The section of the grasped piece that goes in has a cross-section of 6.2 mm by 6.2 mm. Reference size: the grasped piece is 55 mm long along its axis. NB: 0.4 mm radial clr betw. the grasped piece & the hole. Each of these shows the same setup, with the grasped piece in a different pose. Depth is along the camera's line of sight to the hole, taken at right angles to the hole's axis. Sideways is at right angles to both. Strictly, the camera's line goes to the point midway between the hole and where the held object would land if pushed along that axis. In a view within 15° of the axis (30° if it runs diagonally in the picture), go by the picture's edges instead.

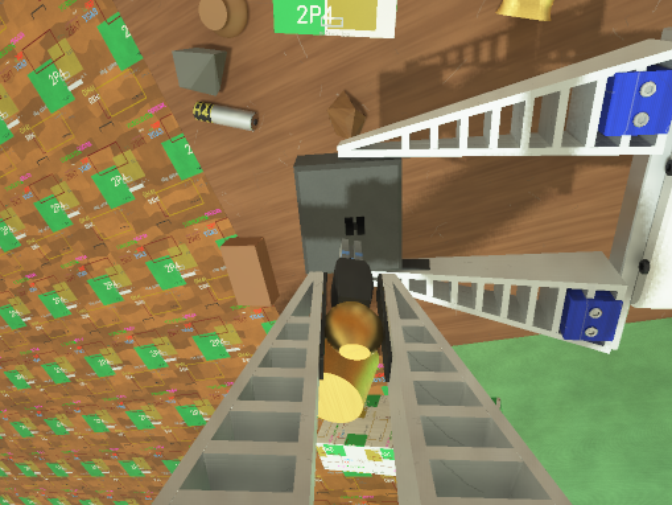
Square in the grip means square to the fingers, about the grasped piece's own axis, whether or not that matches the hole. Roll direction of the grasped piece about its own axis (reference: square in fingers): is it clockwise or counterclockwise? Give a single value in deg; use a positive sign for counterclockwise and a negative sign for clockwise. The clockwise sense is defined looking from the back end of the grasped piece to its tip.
-8
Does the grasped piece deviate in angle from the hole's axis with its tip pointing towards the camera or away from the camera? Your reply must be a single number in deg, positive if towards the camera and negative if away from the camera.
-1
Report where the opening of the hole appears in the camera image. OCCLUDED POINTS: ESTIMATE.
[355, 226]
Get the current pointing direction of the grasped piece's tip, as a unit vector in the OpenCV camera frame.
[0.02, -0.48, 0.88]

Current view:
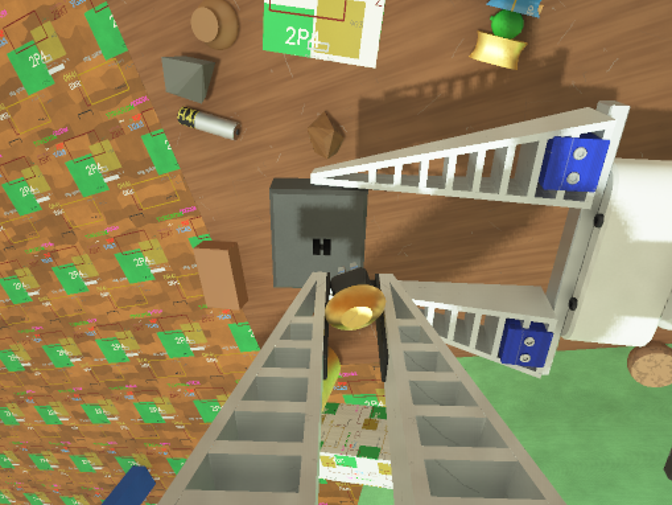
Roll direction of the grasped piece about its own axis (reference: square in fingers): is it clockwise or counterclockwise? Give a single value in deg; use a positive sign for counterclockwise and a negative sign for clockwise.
+21
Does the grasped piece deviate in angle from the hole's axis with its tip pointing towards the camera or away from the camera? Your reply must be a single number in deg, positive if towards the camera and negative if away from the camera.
-18
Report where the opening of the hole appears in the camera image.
[321, 247]
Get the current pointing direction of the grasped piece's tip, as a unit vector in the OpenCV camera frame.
[0.02, -0.18, 0.98]

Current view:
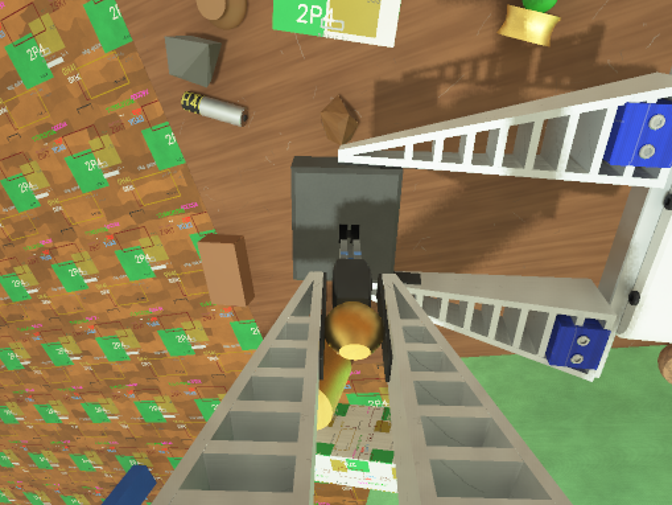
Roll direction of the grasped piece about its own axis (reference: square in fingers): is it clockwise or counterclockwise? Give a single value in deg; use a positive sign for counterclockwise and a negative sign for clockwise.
0
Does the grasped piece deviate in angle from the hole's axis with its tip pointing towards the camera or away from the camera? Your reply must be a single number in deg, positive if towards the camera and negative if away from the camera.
0
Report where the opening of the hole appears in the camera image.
[349, 234]
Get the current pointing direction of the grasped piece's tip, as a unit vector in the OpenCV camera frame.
[0.02, -0.48, 0.88]

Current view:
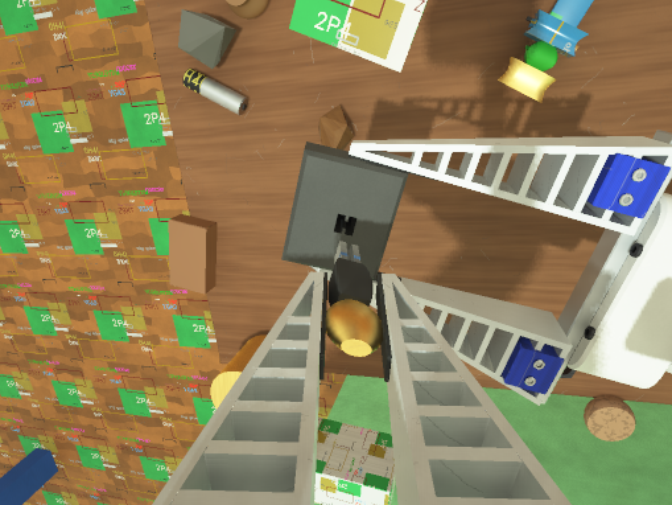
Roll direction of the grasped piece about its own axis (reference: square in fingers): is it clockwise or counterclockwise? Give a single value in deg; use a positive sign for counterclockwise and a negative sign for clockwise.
-16
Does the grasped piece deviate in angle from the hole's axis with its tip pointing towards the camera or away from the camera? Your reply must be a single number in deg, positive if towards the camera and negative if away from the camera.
0
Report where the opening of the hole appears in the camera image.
[345, 225]
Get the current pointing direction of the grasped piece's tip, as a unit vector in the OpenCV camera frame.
[-0.01, -0.44, 0.90]

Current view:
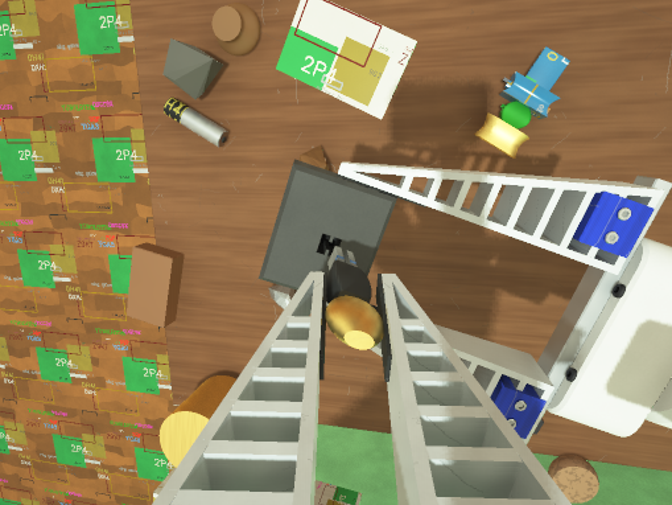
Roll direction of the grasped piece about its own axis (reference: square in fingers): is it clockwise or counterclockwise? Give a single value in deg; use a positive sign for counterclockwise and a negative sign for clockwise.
-22
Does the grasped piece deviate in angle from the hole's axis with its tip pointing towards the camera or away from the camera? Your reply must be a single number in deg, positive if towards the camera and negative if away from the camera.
+2
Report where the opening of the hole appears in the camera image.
[329, 246]
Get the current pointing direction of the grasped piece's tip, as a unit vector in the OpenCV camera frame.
[-0.05, -0.37, 0.93]

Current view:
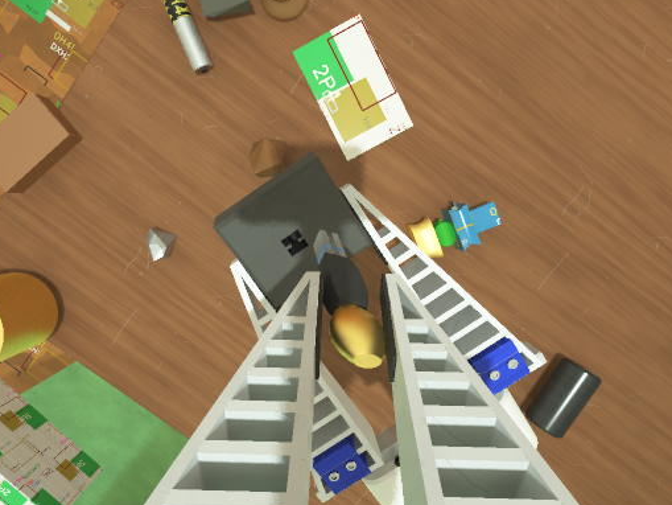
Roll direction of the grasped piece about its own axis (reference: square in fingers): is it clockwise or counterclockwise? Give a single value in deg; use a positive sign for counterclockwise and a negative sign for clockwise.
-21
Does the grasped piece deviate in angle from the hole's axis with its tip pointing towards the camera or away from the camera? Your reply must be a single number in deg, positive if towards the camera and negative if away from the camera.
+13
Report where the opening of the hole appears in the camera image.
[294, 243]
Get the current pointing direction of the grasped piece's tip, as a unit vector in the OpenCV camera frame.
[-0.18, -0.57, 0.80]
